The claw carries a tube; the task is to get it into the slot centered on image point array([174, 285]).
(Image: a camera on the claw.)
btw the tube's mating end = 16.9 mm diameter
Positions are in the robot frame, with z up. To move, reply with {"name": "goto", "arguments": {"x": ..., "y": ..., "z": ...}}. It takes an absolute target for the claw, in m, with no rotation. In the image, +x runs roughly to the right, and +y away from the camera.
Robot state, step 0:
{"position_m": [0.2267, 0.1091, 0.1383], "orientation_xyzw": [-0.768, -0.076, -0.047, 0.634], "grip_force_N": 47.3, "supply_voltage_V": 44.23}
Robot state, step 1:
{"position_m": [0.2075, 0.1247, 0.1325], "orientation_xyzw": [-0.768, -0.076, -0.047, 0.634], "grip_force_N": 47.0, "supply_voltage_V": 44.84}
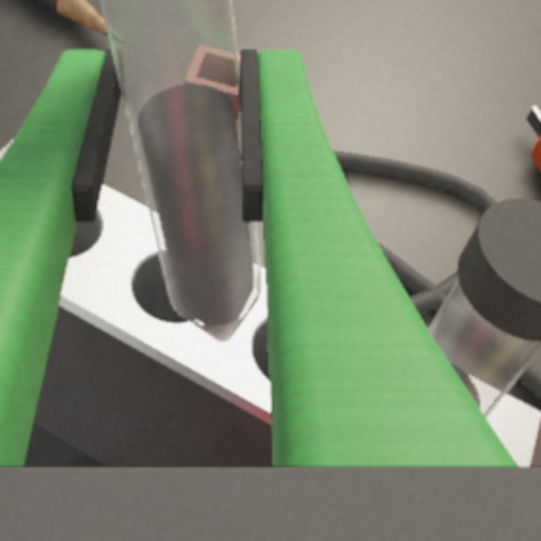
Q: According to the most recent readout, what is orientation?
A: [-0.768, -0.076, -0.047, 0.634]

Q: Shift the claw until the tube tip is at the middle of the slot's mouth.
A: {"name": "goto", "arguments": {"x": 0.1978, "y": 0.1422, "z": 0.1200}}
